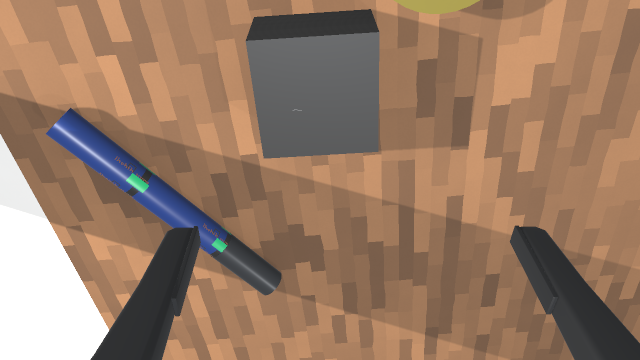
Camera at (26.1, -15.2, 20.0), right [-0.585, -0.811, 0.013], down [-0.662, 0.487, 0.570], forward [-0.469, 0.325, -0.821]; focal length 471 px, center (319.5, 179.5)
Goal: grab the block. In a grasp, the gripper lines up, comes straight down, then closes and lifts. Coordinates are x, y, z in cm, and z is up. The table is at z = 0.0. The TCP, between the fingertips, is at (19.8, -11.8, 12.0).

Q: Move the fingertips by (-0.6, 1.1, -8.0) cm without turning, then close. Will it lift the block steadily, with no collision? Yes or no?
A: No
